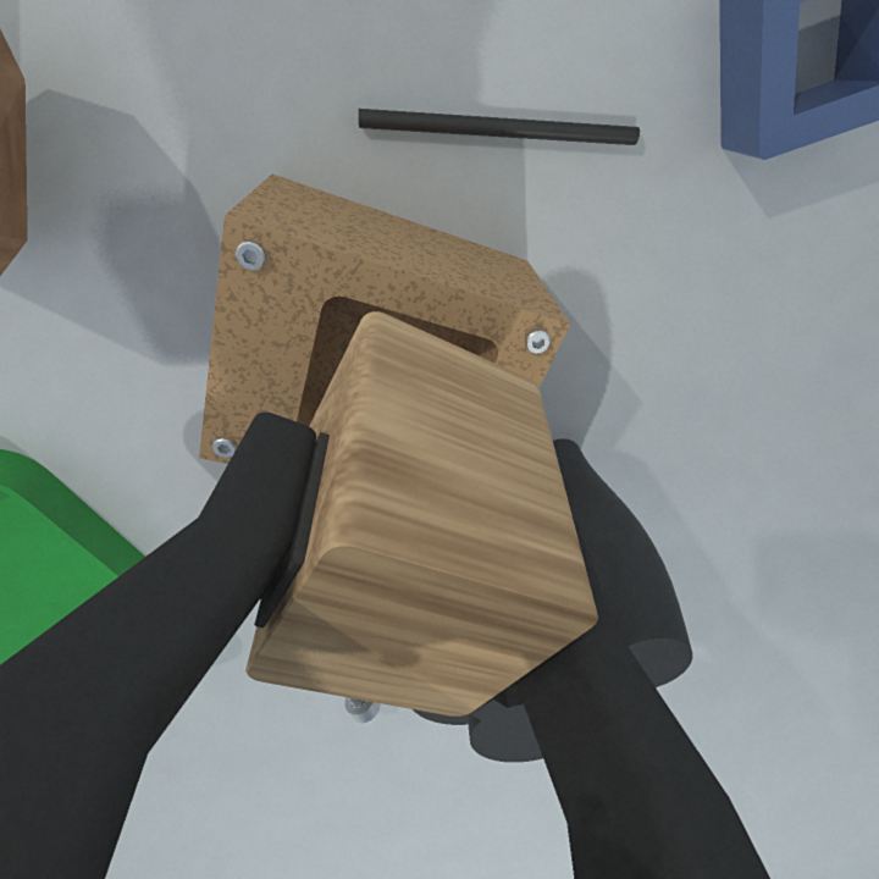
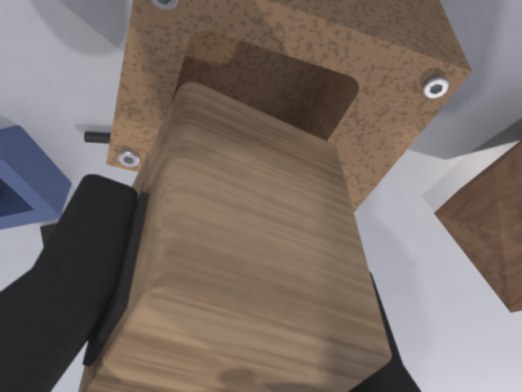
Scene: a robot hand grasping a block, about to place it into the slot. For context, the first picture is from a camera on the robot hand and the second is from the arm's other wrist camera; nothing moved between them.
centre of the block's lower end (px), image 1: [417, 416]
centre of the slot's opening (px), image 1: [392, 396]
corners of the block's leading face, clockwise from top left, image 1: [368, 304], [545, 385], [452, 498], [299, 445]
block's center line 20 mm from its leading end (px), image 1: [415, 491]
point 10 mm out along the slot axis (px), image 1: [392, 420]
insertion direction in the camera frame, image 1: [-0.08, -0.57, 0.82]
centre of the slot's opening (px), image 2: [252, 121]
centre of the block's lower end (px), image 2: [228, 176]
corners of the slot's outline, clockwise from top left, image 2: [193, 24], [366, 81], [295, 190], [157, 154]
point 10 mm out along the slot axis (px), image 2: [251, 150]
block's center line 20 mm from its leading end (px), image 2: [227, 243]
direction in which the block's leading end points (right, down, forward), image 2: [-0.03, -0.68, 0.74]
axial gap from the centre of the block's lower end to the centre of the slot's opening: 14.6 mm
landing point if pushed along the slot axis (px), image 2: [231, 131]
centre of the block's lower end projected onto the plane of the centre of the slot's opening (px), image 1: [414, 381]
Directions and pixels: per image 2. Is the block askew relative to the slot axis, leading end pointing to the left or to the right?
left
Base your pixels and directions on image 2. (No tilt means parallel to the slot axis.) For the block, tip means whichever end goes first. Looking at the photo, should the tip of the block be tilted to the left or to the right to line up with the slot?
To the right.
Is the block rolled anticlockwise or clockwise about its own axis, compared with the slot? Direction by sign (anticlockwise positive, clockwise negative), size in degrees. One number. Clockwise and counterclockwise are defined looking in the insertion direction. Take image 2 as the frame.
-9
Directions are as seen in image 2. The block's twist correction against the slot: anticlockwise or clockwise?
The twist correction is anticlockwise.
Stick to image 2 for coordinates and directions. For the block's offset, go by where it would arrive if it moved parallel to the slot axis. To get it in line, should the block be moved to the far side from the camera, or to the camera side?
To the camera side, 3.8 mm.
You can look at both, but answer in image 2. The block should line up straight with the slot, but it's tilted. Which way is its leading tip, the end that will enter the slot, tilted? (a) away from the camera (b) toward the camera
a
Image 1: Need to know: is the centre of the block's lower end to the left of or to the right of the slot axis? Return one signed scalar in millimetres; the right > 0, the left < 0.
+5.0
